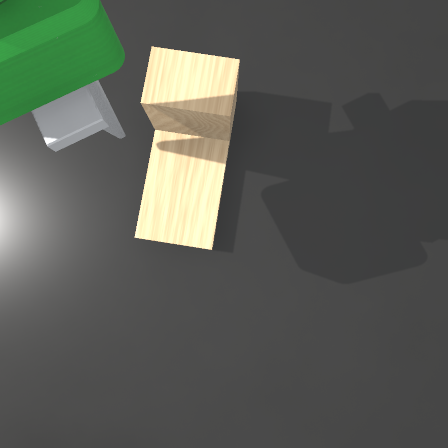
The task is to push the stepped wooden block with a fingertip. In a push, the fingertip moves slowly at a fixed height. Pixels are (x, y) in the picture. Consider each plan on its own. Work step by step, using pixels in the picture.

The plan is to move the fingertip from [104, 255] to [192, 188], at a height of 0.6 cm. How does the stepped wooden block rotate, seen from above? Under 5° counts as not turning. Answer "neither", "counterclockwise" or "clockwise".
Center of mass: [190, 131]
Looking along the push, its line passes 3.2 cm right of the center of mass.
Pushing on the right turns it counterclockwise.
Answer: counterclockwise

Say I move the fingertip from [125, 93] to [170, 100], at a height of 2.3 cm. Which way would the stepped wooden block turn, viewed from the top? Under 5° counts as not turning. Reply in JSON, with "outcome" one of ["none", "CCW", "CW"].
Center of mass: [190, 131]
Looking along the push, its line passes 2.0 cm left of the center of mass.
Pushing on the left turns it clockwise.
Answer: {"outcome": "CW"}

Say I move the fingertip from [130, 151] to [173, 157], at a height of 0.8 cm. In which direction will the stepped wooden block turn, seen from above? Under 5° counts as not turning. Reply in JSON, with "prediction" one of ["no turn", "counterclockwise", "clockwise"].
Center of mass: [190, 131]
Looking along the push, its line passes 1.8 cm right of the center of mass.
Pushing on the right turns it counterclockwise.
Answer: {"prediction": "counterclockwise"}

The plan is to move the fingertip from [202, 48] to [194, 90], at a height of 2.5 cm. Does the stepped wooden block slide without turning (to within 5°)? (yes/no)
Center of mass: [190, 131]
Looking along the push, its line passes 0.2 cm right of the center of mass.
That leaves almost no lever to turn it.
Answer: yes

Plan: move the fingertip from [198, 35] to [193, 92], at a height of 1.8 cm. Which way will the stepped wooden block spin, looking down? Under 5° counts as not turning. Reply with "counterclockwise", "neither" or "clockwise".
Center of mass: [190, 131]
The line of the push goes through the center of mass.
That leaves almost no lever to turn it.
Answer: neither

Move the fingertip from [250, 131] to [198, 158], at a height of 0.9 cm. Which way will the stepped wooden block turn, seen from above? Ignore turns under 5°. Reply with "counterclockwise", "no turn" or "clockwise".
Center of mass: [190, 131]
Looking along the push, its line passes 1.8 cm left of the center of mass.
Pushing on the left turns it clockwise.
Answer: clockwise

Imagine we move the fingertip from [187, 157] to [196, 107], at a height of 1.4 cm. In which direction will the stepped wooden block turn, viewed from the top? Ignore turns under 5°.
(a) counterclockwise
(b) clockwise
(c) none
Center of mass: [190, 131]
The line of the push goes through the center of mass.
That leaves almost no lever to turn it.
Answer: c

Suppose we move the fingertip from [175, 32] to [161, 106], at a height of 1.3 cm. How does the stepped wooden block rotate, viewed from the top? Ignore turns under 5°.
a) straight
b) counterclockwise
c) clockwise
Center of mass: [190, 131]
Looking along the push, its line passes 2.7 cm right of the center of mass.
Pushing on the right turns it counterclockwise.
Answer: b
